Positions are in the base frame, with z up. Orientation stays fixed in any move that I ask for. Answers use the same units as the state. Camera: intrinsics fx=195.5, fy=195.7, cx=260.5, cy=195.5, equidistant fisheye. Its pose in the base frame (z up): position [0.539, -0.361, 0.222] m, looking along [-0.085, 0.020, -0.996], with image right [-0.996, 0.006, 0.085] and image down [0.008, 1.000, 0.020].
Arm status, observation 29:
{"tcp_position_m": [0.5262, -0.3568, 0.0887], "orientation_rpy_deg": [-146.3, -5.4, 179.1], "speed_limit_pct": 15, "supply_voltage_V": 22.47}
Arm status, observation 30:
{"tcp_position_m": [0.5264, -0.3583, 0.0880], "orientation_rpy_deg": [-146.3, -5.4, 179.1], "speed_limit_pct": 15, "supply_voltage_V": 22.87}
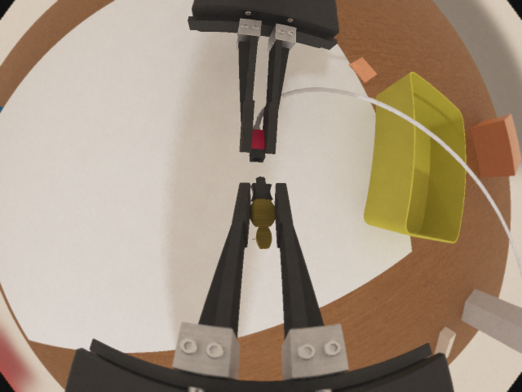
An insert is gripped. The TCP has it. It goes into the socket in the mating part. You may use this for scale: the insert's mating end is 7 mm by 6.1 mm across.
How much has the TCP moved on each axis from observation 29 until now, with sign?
[0.0002, -0.0015, -0.0007]
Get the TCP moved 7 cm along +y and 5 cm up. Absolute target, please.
[0.5264, -0.2883, 0.1380]
